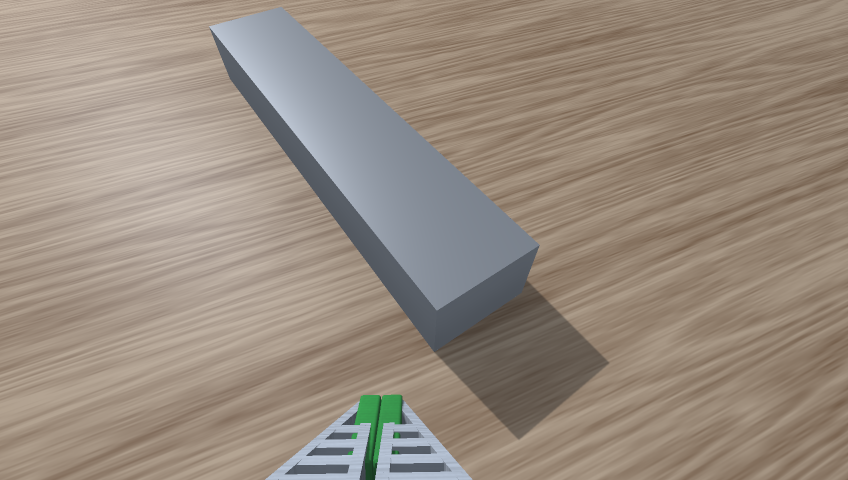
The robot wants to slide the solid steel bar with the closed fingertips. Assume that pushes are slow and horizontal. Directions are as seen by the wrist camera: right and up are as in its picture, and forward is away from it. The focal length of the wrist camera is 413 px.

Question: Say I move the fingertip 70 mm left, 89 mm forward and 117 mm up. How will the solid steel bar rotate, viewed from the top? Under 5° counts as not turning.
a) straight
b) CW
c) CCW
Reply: a
